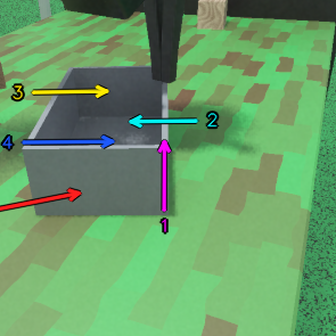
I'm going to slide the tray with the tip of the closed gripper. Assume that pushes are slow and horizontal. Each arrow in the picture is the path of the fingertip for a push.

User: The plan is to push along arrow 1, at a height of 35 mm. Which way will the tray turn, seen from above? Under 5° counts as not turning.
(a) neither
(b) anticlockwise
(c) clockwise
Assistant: b
